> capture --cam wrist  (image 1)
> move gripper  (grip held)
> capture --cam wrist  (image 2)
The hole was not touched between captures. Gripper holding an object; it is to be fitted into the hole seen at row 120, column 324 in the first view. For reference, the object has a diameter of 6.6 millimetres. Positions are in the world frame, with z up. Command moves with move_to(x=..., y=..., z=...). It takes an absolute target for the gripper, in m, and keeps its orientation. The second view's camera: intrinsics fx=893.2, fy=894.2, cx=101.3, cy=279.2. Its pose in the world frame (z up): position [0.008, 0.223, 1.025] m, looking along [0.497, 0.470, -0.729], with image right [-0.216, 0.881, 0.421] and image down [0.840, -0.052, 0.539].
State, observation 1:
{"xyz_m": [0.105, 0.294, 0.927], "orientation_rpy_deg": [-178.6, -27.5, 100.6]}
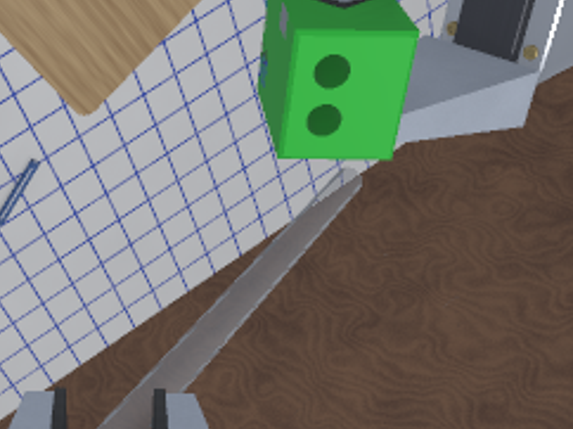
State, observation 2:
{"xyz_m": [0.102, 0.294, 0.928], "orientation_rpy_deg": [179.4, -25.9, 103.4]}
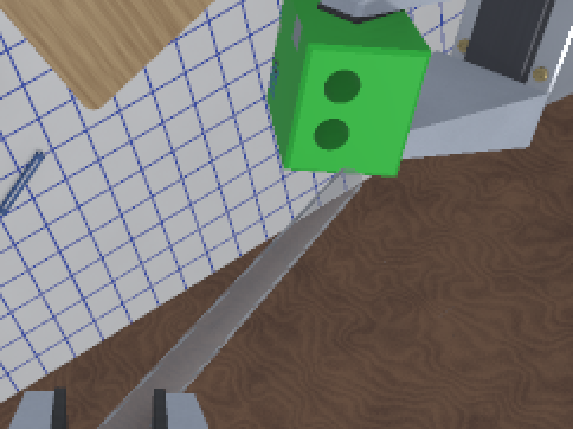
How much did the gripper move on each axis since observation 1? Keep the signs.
[-0.003, 0.000, 0.001]
